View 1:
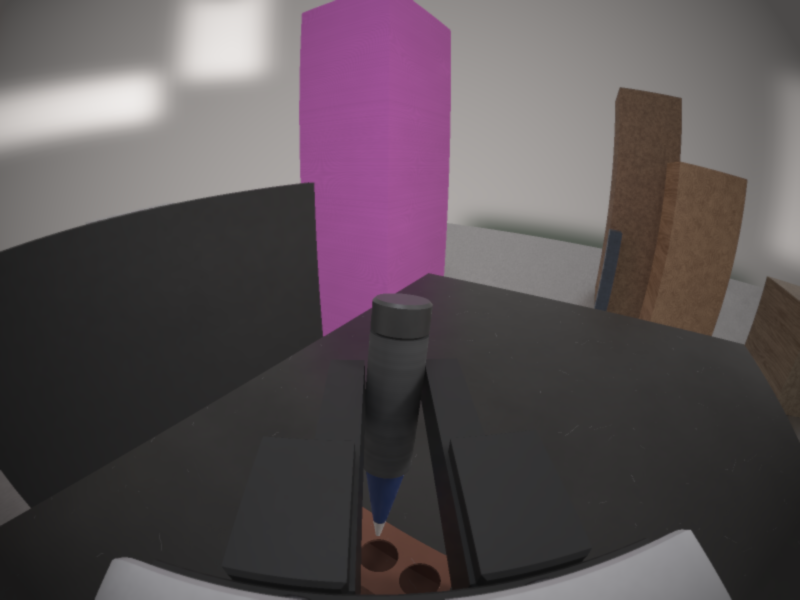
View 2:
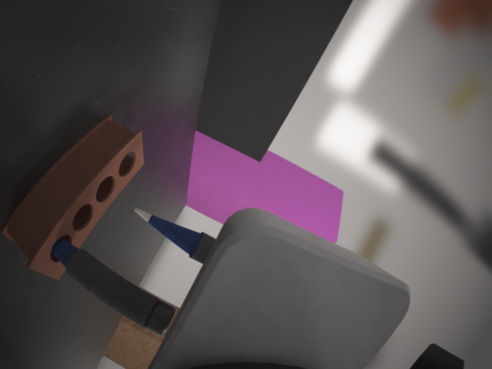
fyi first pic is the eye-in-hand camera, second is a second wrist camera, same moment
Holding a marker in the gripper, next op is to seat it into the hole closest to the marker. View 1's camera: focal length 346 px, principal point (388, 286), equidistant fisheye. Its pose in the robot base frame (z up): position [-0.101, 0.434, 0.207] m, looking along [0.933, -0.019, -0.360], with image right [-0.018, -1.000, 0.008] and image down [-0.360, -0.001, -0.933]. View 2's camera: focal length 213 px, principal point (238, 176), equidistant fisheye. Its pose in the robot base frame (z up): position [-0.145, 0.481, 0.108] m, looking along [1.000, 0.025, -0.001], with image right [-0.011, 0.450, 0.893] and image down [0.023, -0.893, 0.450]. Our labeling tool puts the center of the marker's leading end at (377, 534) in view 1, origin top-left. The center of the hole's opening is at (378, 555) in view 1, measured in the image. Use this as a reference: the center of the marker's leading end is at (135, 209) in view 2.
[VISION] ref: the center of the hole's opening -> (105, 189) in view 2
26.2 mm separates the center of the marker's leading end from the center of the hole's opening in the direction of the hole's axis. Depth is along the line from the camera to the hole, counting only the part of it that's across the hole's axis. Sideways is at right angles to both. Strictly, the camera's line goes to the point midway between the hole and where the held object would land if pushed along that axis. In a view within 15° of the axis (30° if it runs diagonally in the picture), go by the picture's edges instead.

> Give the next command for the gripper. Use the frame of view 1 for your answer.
Tilt the marker's back end 5° to the left and 11° nearer to the camera, pivoting on its leading end. Shift the marker 0.9 mm further from the camera. Then guide it straight in.
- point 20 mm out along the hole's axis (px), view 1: (378, 538)
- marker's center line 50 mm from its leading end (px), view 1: (387, 451)
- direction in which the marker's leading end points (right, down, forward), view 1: [-0.09, 0.98, 0.17]
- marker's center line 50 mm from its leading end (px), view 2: (203, 248)
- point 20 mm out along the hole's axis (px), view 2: (128, 204)
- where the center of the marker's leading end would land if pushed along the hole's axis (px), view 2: (105, 189)
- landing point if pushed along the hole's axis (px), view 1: (378, 556)
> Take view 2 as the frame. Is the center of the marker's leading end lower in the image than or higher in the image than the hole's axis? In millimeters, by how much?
lower, 0.4 mm
